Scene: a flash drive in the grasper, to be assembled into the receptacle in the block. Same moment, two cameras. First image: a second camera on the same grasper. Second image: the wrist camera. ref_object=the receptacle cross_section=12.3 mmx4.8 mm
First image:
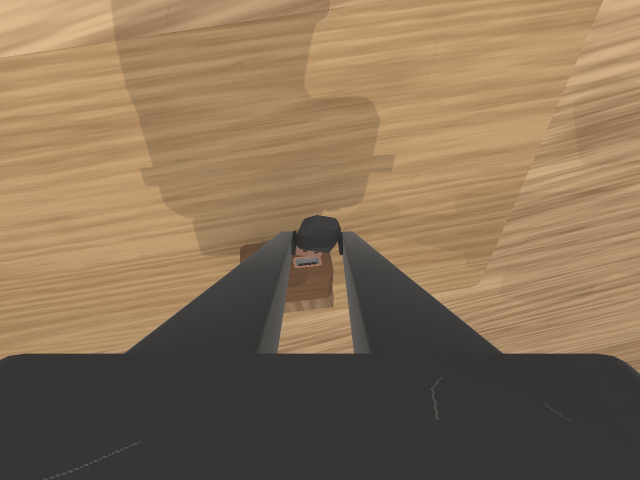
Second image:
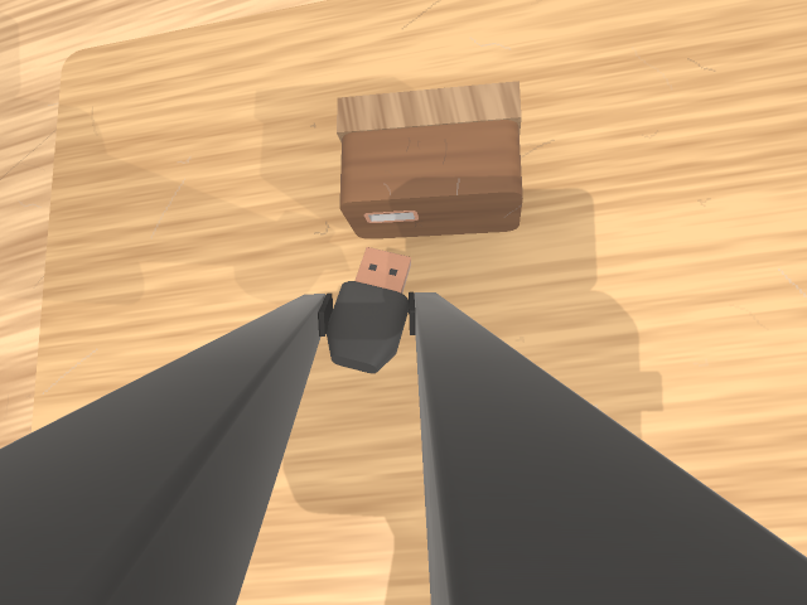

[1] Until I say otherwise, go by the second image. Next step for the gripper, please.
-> Tilt the flash drive's rear end 15 degrees right and 13 degrees farther from the camera, pivoting on its tip. Twist it 8 degrees counterclockwise, as seen from its rear end. Move the flash drive 1 mm right and 4 mm farther from the camera. Then slide it straight in.
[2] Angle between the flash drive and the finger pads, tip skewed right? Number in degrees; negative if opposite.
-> 15
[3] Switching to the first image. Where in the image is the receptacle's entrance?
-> (307, 261)
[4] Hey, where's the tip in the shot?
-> (307, 252)
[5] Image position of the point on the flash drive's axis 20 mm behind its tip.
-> (318, 234)
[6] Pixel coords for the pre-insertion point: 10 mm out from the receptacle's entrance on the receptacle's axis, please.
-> (307, 249)
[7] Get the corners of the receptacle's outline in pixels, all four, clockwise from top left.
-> (295, 259), (318, 256), (319, 263), (296, 266)
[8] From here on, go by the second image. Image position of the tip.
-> (389, 256)
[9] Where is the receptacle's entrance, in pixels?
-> (391, 216)
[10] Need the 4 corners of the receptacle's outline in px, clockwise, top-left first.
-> (367, 214), (412, 212), (415, 219), (371, 221)
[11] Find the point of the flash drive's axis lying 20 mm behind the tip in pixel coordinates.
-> (367, 323)
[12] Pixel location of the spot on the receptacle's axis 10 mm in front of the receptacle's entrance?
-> (391, 251)
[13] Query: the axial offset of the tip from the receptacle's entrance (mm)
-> 13
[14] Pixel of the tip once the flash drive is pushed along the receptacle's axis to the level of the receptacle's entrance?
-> (389, 211)
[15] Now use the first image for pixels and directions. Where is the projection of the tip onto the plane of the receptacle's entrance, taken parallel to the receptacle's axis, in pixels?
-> (308, 267)
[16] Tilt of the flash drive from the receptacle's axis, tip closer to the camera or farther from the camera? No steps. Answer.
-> Farther
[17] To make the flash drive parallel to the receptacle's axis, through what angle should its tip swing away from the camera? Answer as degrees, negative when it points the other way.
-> -14
